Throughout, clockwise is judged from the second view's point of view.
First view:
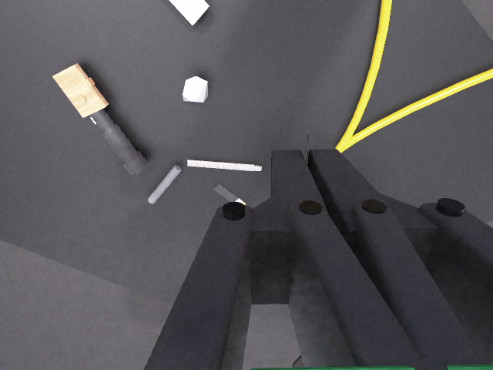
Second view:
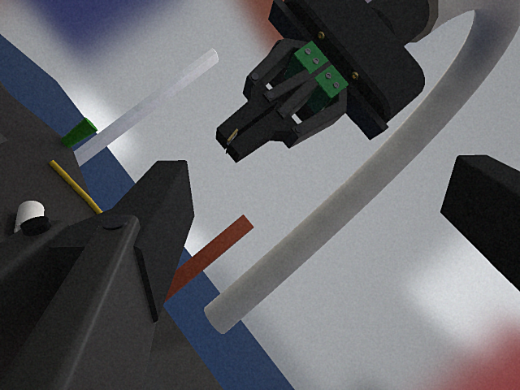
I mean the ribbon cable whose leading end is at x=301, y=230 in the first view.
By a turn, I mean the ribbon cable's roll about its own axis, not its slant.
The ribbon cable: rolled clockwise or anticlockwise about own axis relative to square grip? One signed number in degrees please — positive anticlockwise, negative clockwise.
13
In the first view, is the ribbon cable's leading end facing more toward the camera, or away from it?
Away
